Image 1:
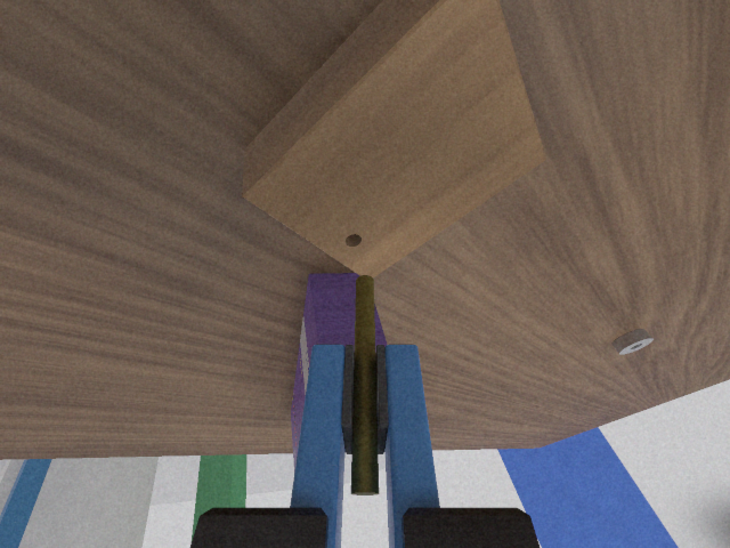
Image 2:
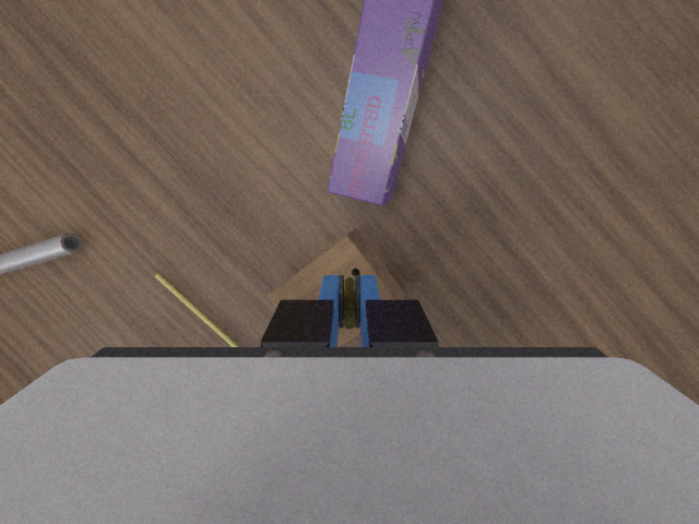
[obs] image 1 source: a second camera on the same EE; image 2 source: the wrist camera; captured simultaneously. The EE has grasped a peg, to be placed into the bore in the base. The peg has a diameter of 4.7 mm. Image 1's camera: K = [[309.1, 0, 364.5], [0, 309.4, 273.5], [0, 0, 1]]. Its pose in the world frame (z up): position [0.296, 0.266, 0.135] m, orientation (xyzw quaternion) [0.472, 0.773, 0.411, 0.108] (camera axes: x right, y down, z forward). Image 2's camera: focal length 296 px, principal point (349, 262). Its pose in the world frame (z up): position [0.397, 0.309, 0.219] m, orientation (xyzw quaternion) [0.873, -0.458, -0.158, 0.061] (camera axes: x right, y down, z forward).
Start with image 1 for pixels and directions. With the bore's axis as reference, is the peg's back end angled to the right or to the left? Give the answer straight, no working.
Left
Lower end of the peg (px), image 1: (364, 280)
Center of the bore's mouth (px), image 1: (353, 240)
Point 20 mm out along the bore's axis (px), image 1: (369, 294)
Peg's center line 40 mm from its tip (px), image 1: (364, 458)
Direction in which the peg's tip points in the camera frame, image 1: [0.00, -0.76, 0.65]
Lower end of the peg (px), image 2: (349, 281)
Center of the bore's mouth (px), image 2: (355, 272)
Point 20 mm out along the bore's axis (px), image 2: (347, 284)
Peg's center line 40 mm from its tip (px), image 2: (349, 316)
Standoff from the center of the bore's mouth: 16 mm
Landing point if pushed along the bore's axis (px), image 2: (355, 272)
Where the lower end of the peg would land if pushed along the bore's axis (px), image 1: (353, 240)
